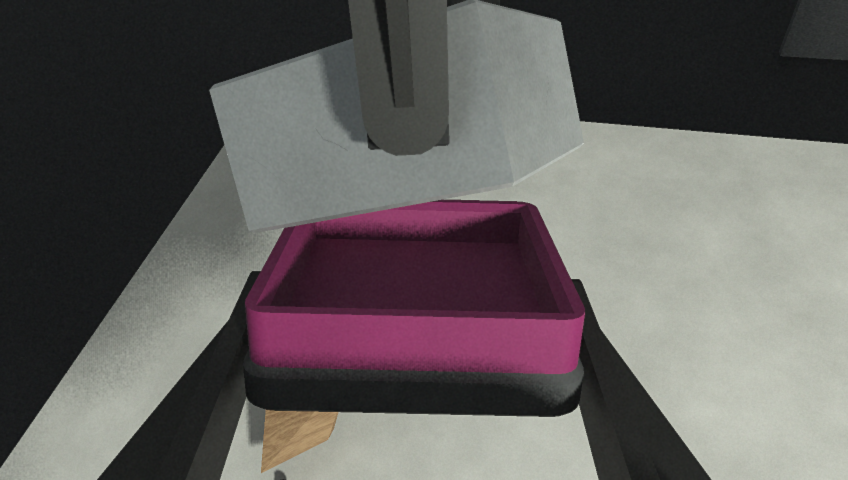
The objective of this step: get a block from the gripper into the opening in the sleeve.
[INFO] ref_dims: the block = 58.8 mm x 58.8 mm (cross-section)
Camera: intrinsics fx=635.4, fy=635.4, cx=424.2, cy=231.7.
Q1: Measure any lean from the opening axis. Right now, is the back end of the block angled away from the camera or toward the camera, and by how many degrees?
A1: Away from the camera, 14 degrees

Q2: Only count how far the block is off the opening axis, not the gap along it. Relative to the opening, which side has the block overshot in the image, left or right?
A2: Right

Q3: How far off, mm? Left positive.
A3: -3 mm

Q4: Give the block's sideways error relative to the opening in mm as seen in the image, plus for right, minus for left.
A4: +3 mm

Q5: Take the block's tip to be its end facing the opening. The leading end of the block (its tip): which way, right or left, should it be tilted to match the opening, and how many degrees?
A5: Left, 15°

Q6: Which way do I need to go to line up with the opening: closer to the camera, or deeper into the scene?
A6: Deeper into the scene.
